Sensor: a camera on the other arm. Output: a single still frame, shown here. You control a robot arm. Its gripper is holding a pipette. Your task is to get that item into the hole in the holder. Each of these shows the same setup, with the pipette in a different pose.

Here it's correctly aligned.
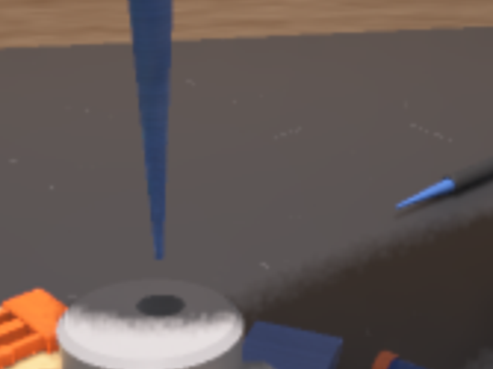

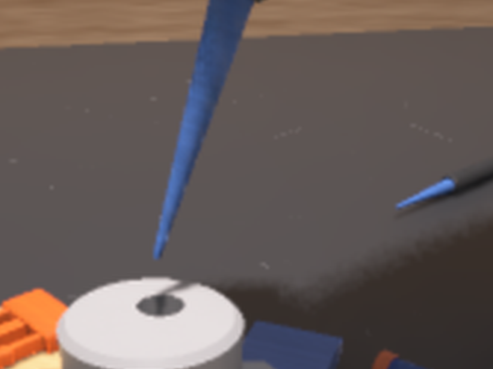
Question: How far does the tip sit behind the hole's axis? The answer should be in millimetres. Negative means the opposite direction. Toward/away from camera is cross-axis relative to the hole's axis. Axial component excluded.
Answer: +3.5
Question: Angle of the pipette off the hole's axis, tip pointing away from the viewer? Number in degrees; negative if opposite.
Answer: -7
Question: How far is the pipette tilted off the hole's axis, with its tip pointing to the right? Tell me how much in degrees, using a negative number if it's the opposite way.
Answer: -18

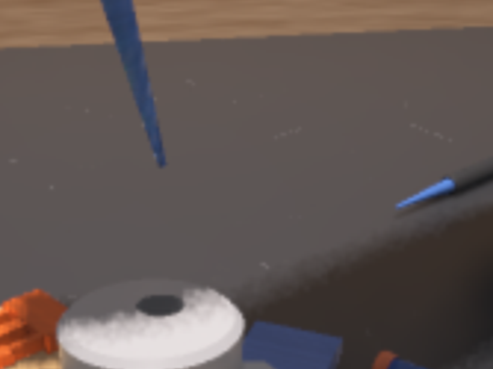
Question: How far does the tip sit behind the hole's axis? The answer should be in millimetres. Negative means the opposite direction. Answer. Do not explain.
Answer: +6.0
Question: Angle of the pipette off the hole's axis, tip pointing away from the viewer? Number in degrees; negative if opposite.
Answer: +1
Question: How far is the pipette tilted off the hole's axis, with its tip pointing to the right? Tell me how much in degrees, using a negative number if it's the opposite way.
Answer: +14

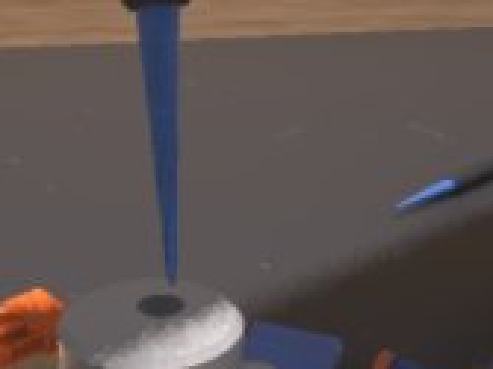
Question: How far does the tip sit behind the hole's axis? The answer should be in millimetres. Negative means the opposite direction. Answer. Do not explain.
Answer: -1.6
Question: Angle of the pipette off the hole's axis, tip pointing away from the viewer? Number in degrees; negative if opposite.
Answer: -12
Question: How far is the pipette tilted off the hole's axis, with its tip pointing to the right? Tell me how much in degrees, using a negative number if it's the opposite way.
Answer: +2

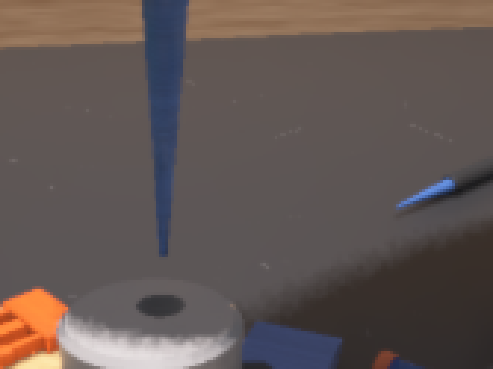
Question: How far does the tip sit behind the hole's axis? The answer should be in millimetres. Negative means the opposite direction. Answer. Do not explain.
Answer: +4.9
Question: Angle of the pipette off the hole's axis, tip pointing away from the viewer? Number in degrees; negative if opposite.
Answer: +9
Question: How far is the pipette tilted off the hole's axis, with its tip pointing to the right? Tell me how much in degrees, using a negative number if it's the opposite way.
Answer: -2

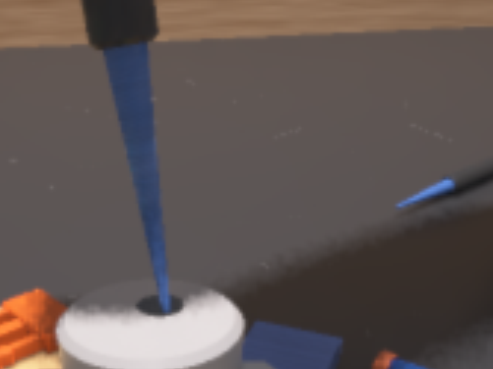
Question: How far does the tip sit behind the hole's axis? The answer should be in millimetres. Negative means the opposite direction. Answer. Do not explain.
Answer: -2.7
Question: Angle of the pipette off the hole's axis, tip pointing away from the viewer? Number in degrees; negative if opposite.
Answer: -7
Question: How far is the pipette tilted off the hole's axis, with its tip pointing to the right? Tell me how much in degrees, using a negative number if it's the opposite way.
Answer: +7

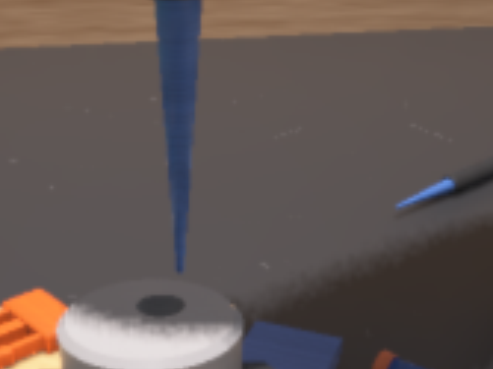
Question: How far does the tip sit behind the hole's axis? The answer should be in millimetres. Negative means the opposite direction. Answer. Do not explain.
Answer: +0.5
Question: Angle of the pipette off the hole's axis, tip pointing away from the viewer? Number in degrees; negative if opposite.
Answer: +2
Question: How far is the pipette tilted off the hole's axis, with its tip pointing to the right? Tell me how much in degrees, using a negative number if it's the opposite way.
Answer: 0

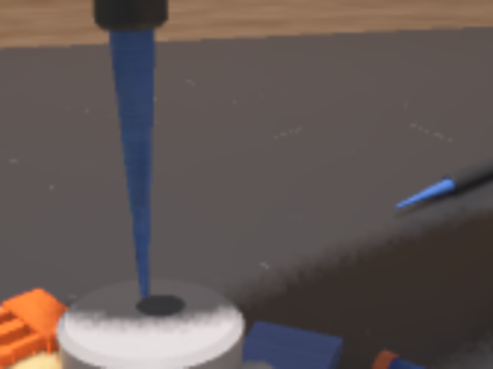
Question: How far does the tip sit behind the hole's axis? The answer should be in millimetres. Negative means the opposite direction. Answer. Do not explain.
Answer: -0.8
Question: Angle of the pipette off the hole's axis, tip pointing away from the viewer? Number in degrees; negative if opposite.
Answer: -1
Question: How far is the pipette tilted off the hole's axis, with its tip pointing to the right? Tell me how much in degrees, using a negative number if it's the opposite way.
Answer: 0
